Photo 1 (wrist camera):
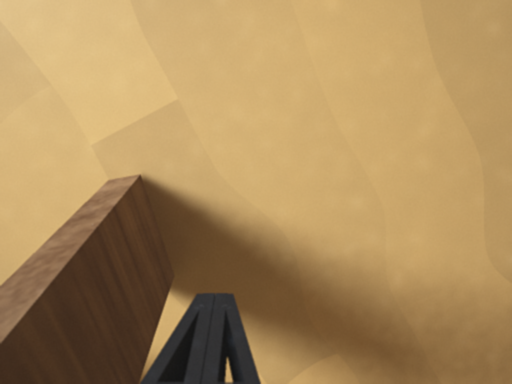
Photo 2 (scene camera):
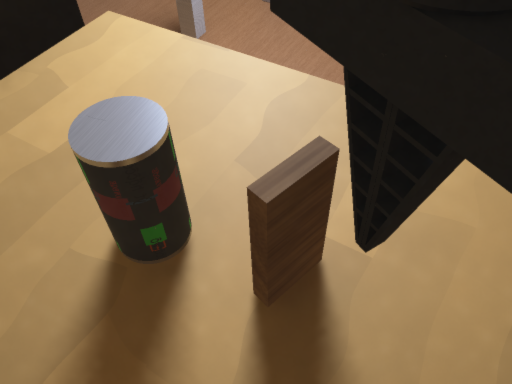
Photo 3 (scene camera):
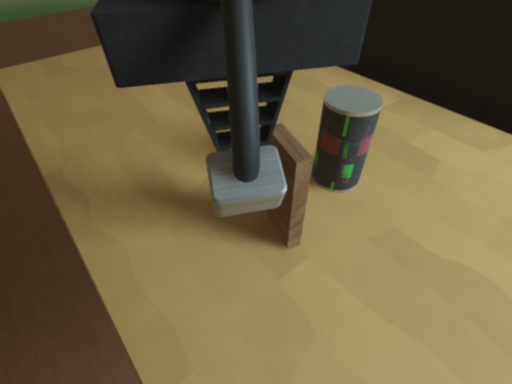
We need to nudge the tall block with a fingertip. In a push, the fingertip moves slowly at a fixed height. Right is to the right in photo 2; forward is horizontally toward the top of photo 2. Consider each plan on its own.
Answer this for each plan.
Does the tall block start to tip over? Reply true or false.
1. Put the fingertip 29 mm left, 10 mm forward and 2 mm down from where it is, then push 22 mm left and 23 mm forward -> true
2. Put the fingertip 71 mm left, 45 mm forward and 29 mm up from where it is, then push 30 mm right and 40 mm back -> true
